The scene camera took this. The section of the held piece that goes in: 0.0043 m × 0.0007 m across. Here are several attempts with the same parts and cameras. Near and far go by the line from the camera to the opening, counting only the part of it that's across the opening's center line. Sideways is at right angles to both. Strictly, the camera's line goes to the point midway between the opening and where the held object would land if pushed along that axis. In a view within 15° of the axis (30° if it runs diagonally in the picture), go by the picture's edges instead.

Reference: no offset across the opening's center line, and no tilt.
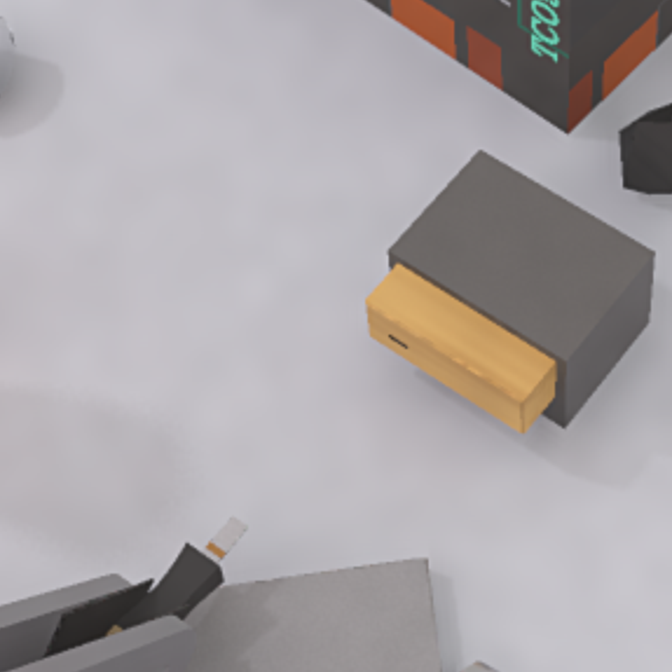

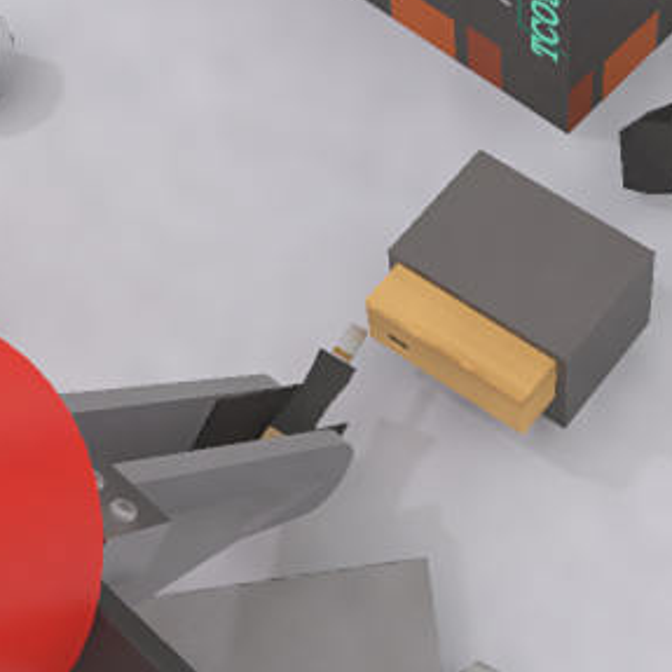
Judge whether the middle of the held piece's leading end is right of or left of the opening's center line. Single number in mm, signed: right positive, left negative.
-8
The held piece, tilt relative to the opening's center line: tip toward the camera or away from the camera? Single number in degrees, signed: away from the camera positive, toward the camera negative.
6
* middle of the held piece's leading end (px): (359, 327)

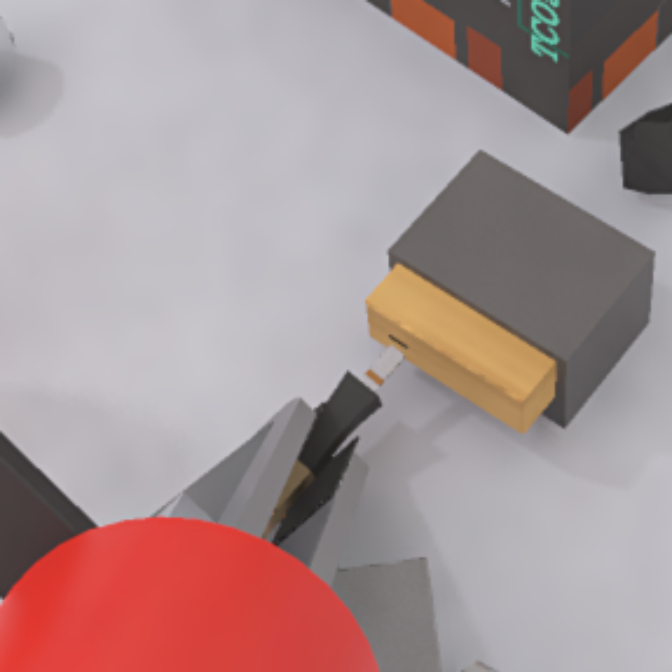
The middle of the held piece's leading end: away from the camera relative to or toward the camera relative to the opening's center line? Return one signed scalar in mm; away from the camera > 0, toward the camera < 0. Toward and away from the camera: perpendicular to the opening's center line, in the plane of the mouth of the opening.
1
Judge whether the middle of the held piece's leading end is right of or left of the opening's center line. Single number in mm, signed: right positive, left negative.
1
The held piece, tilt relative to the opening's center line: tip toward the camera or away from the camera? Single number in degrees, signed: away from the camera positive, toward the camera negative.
-12
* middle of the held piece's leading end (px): (398, 350)
